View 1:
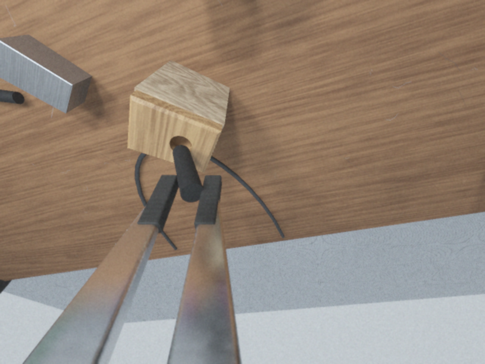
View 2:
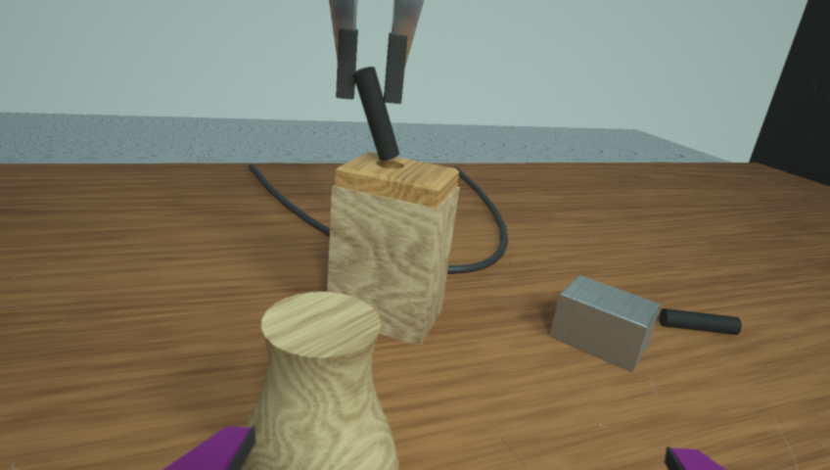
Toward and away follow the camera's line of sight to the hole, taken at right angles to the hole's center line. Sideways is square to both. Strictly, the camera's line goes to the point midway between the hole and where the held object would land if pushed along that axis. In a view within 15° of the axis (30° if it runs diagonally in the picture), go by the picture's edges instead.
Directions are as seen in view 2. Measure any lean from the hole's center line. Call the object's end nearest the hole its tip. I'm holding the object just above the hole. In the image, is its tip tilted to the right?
Yes
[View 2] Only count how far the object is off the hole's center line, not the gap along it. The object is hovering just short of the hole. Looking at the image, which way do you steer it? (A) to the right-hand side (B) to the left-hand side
A
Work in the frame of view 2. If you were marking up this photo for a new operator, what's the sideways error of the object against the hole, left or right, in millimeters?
Left, 0.8 mm
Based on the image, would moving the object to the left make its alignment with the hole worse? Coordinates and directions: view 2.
Yes
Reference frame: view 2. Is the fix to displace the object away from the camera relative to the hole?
No
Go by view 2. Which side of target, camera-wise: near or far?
Far.
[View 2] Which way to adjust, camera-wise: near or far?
Near.
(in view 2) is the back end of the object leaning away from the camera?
no
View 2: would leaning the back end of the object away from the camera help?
yes
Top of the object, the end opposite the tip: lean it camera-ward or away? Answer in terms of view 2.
Away
